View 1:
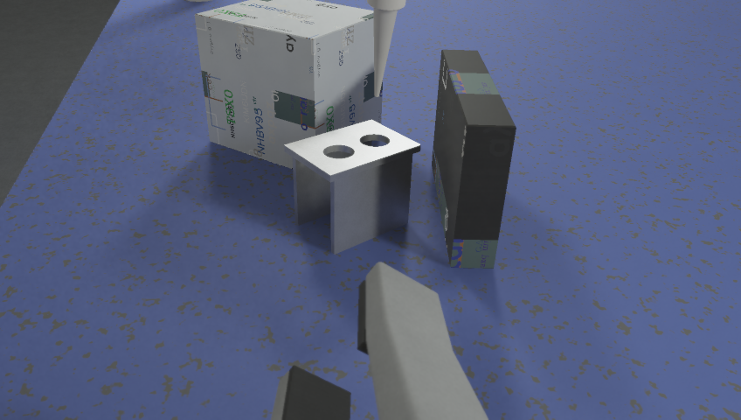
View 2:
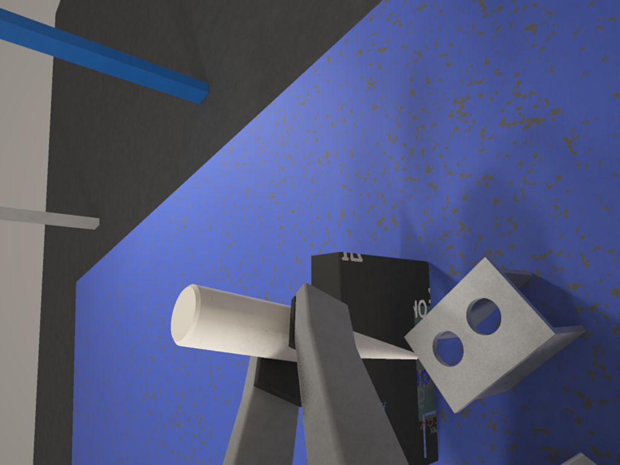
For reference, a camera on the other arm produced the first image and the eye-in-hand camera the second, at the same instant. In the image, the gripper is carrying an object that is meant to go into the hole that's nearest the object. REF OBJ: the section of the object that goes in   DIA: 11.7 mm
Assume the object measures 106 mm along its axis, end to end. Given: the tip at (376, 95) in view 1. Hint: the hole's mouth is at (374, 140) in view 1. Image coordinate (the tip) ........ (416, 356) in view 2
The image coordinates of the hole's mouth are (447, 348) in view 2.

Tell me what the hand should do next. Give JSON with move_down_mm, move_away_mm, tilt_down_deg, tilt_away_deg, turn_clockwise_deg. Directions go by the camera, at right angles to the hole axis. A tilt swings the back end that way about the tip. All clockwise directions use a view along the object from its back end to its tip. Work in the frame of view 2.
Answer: {"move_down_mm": -1.6, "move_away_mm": -0.6, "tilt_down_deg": 11, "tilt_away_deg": -1, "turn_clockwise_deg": 0}
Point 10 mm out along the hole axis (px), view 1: (375, 122)
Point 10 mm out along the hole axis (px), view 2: (435, 350)
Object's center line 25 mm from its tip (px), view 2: (375, 348)
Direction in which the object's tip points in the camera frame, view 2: [0.77, 0.28, 0.57]
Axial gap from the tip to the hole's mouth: 24.2 mm
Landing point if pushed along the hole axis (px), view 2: (447, 352)
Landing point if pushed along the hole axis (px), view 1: (375, 139)
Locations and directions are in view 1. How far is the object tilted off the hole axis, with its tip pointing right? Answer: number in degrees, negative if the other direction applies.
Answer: -3
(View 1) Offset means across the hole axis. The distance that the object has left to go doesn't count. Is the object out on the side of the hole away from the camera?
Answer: Yes
